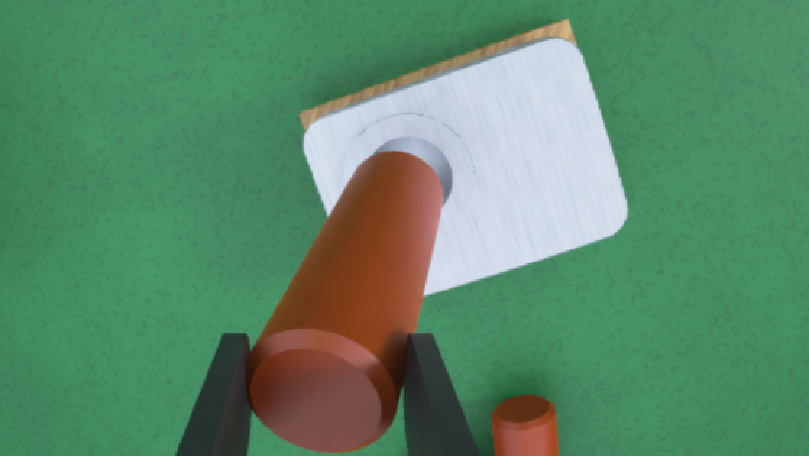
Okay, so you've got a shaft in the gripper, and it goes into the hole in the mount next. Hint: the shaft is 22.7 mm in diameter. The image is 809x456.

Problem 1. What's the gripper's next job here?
Tilt the shaft's tail end 3 degrees right and 9 degrees up in the image, pivoting on its tip. Move the shaft 1 mm right and 2 mm down in the image. Then push it straight in.
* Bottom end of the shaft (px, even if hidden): (396, 193)
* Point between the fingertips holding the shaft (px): (327, 364)
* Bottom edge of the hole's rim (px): (407, 222)
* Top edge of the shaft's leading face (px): (396, 156)
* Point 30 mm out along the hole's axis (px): (399, 206)
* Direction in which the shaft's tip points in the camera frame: [0.23, -0.30, 0.92]
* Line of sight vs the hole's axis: 13 degrees
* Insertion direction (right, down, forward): [0.18, -0.15, 0.97]
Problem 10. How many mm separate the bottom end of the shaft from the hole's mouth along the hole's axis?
Unclear when looking along the axis: about 17 to 37 mm. A side view would settle it.
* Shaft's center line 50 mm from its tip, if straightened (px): (370, 259)
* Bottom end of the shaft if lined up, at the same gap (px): (400, 203)
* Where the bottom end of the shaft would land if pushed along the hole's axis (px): (405, 171)
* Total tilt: 10 degrees
